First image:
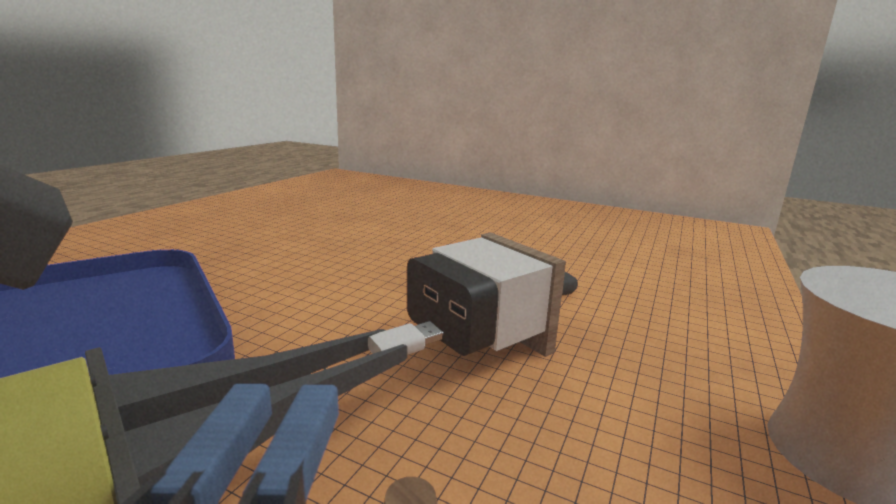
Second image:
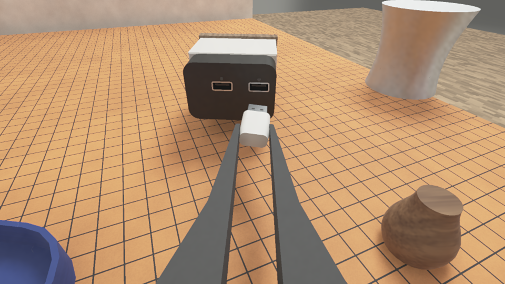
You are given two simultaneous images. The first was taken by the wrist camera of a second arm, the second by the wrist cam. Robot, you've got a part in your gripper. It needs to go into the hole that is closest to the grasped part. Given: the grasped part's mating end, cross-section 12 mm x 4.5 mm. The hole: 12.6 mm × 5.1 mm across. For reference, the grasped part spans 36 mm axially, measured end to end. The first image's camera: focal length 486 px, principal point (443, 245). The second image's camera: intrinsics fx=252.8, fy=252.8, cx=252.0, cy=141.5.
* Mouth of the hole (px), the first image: (457, 309)
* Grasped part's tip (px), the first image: (436, 330)
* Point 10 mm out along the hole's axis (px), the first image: (442, 314)
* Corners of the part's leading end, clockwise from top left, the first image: (430, 320), (442, 332), (442, 339), (429, 328)
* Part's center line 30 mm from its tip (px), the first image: (386, 345)
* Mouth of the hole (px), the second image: (258, 87)
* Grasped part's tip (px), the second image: (257, 108)
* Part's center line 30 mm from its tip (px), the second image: (254, 133)
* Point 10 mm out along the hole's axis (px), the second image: (258, 93)
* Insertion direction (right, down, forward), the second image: [0.05, -0.58, 0.81]
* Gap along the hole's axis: 14.1 mm
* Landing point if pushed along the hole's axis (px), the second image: (258, 98)
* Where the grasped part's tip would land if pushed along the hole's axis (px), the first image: (456, 322)
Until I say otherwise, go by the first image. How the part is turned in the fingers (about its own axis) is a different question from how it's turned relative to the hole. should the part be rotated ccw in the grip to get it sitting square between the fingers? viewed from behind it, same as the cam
yes
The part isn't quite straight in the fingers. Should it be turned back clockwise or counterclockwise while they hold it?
It should be turned back counterclockwise, 6 degrees.
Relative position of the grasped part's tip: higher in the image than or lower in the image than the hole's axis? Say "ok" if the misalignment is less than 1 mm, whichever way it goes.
Lower
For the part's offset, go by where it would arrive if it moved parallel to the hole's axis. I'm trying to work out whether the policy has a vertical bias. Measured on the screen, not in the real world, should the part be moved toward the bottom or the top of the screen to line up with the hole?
Top
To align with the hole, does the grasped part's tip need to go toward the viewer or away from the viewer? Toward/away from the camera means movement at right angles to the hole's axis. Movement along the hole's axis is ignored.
Toward
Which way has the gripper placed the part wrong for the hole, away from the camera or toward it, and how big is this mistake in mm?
Away from the camera, 4.8 mm.
